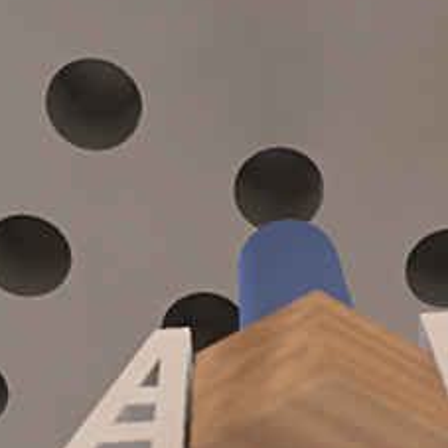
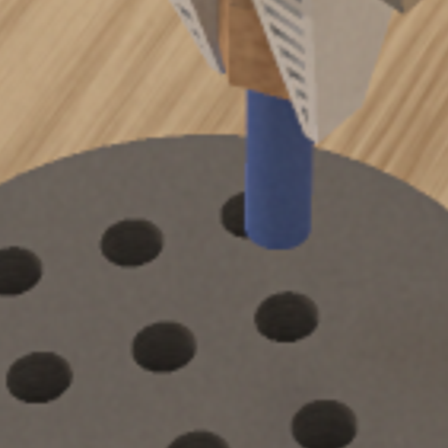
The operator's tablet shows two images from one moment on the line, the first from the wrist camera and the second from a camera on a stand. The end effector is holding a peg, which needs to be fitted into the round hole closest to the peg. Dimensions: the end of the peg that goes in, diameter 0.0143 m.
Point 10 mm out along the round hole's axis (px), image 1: [282, 213]
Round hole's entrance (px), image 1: [279, 190]
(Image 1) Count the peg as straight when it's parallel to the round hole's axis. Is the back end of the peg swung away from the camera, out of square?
No
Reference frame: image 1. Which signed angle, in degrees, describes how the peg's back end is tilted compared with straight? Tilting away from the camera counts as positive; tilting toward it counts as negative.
-6°
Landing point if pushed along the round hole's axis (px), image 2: [286, 317]
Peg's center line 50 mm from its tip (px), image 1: [313, 419]
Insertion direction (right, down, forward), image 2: [0.02, 0.62, 0.78]
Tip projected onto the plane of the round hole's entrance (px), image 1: [278, 191]
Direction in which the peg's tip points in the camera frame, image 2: [-0.06, 0.68, 0.73]
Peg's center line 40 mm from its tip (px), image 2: [280, 89]
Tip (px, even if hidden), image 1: [288, 267]
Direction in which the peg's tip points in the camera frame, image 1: [-0.08, -0.37, 0.93]
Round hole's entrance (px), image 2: [287, 317]
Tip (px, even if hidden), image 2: [278, 229]
